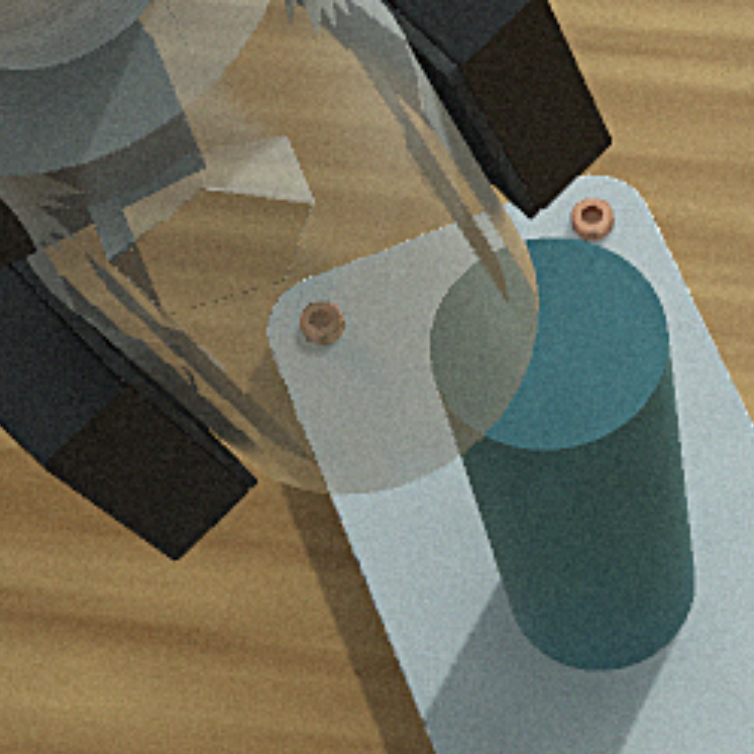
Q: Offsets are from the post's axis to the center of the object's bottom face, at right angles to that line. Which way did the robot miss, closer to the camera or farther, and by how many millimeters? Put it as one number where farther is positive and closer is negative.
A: -6.0 mm

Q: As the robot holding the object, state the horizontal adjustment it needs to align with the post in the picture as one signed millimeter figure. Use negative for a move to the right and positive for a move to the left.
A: -11.3 mm

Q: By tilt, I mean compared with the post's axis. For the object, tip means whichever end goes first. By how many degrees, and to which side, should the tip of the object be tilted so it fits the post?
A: 10° to the left

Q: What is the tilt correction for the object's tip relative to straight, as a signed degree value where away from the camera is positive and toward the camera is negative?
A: -3°

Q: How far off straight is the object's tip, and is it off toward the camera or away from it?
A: 3°, away from the camera
